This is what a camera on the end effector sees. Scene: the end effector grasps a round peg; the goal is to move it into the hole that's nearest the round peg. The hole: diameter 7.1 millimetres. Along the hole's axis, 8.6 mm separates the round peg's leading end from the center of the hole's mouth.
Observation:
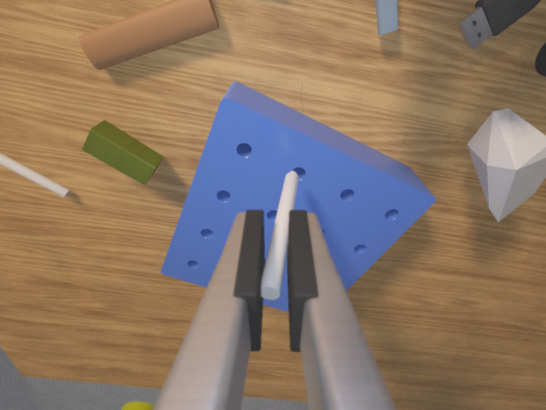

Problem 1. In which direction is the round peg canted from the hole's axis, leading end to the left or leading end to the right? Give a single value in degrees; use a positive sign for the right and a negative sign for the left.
9

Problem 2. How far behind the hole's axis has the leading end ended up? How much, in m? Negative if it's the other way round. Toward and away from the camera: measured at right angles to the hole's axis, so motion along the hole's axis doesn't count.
-0.005

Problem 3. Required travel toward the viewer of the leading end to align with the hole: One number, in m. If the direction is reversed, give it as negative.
-0.005

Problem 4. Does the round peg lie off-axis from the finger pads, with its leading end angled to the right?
yes

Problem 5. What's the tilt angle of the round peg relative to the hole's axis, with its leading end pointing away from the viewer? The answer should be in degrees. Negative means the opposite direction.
-1

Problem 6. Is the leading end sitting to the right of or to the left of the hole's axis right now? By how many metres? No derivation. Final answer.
left, 0.003 m

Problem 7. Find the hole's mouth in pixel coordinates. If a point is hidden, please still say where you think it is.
(298, 173)

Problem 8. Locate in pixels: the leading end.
(292, 173)

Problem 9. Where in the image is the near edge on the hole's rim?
(297, 167)

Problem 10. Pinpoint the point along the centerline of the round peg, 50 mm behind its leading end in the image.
(276, 254)

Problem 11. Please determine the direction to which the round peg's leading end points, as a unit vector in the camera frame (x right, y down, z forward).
[0.16, -0.61, 0.78]

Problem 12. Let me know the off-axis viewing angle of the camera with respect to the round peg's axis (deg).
32°

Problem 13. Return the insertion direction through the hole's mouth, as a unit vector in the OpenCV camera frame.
[0.01, -0.58, 0.81]

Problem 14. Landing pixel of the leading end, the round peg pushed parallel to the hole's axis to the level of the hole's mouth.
(292, 165)

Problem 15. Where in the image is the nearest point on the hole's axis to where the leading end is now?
(299, 182)
